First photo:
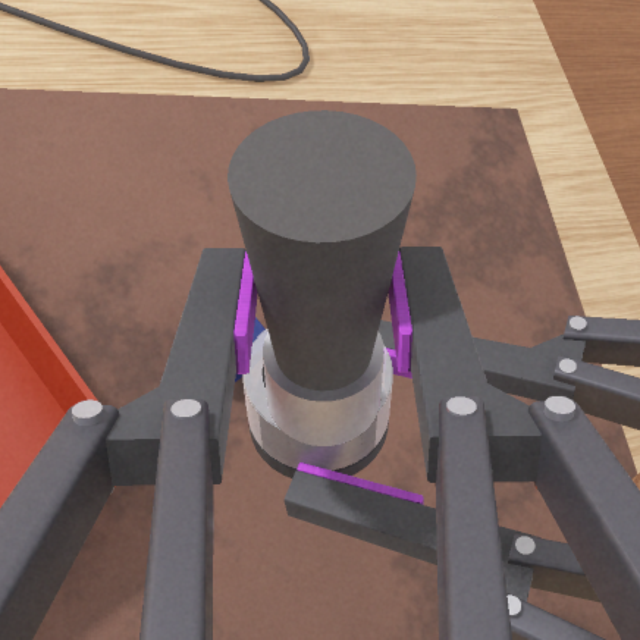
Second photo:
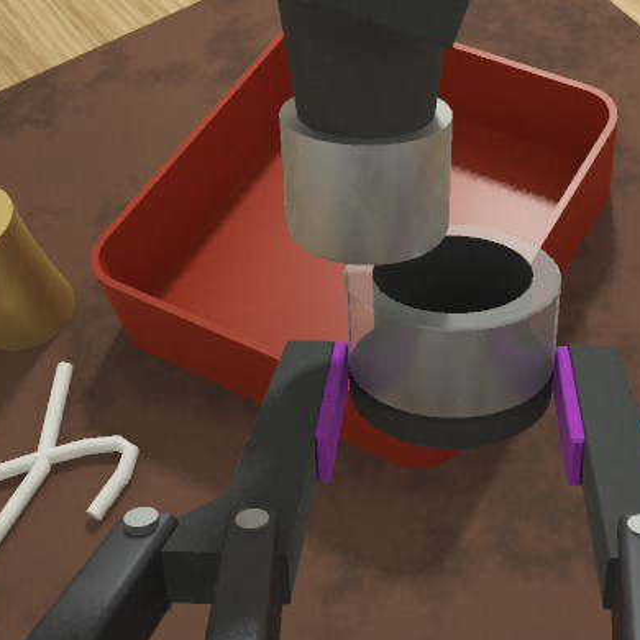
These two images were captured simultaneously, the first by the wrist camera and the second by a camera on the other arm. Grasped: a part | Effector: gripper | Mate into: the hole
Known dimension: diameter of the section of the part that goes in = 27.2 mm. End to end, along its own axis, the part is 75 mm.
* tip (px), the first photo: (323, 399)
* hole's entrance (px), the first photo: (317, 370)
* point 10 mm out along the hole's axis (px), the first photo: (317, 348)
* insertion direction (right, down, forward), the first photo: [0.00, 0.62, 0.78]
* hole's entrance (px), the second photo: (452, 272)
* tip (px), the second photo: (368, 229)
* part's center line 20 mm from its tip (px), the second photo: (366, 113)
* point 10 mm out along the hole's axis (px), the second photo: (453, 221)
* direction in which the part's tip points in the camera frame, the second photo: [-0.04, 0.82, 0.57]
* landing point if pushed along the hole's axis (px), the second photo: (370, 289)
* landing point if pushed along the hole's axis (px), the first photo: (324, 423)

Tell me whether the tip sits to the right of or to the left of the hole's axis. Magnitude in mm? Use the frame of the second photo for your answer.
left, 15 mm

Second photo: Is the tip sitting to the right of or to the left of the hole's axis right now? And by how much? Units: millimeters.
left, 15 mm

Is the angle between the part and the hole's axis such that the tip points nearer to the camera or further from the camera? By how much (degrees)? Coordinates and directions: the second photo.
0°

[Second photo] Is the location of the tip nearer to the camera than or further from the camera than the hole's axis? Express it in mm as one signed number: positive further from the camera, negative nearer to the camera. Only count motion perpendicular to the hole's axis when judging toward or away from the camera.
-6

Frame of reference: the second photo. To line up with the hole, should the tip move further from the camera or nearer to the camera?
further
